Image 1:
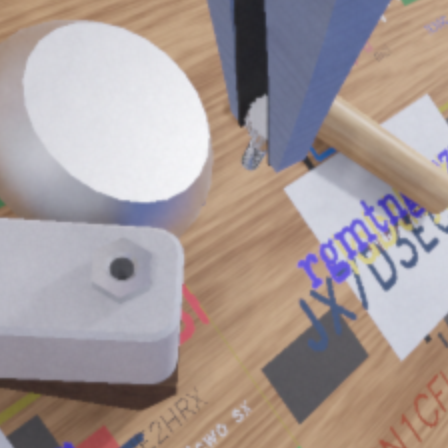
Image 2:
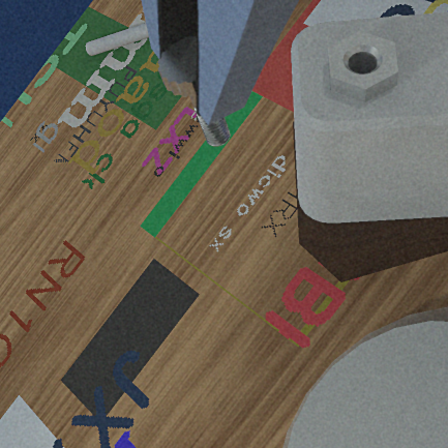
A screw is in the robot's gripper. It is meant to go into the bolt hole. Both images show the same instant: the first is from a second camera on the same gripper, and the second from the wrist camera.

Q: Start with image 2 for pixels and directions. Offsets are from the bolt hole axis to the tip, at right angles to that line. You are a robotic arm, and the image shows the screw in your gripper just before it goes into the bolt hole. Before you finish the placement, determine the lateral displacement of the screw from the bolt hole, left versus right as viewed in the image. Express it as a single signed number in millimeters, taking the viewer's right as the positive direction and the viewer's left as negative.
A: -30.4 mm

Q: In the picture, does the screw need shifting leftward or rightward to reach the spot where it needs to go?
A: It needs shifting rightward.

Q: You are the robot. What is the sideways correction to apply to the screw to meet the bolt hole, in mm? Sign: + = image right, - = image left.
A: +30.4 mm

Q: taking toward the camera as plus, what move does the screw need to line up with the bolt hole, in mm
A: -26.5 mm

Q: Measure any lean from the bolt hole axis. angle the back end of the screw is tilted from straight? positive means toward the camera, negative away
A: -4°

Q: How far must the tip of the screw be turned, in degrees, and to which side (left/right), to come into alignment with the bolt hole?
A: 8 degrees, left

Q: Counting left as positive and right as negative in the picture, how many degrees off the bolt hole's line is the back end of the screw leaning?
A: 8°
